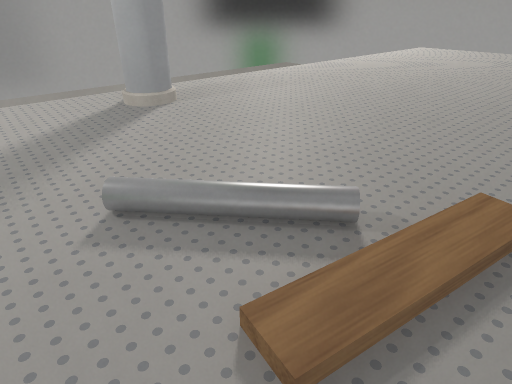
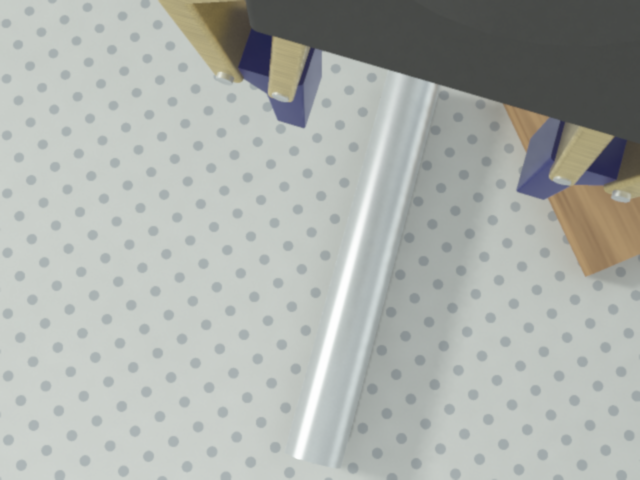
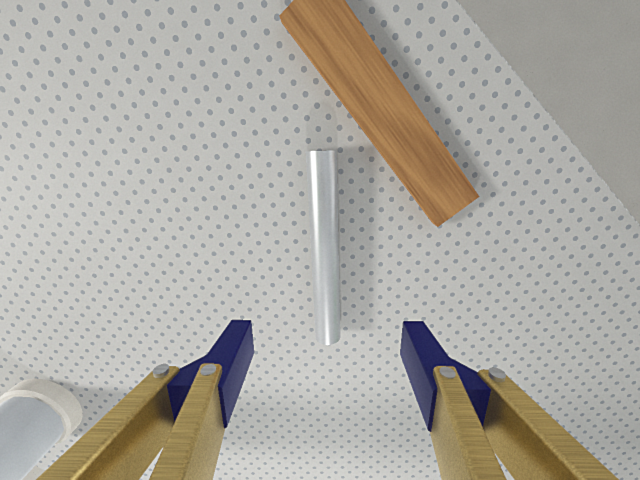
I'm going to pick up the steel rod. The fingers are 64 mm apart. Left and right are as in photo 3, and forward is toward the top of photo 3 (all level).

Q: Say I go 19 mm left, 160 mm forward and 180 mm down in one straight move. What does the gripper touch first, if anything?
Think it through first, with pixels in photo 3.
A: Path of the gripper's tip: (326, 337) to (306, 50)
Height above the table: 166 mm to -14 mm
After 205 mm, a finger hits the wooden bar at (348, 84).
Answer: The wooden bar
